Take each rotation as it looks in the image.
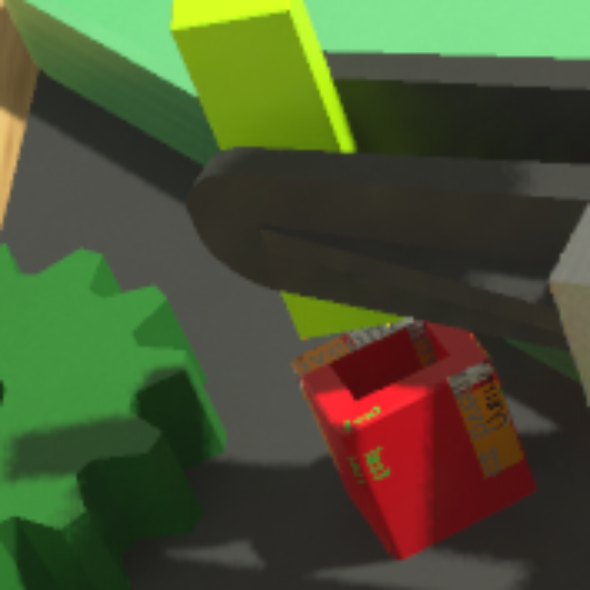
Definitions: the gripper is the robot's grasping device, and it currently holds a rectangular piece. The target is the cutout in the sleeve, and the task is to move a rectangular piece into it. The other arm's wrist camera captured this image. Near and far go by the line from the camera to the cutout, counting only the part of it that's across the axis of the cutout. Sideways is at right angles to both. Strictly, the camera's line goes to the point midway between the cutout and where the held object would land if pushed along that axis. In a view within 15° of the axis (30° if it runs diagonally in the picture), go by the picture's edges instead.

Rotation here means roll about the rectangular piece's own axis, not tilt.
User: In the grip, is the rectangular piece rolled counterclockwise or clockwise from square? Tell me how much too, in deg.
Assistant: Counterclockwise, 25 deg
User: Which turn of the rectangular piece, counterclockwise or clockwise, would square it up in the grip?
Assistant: Clockwise
